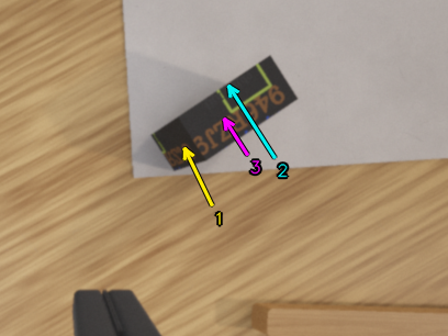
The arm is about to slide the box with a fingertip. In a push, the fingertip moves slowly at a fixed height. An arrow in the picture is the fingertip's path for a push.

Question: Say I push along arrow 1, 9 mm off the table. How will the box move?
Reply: It slides, and turns clockwise by about 20° (seen from above).
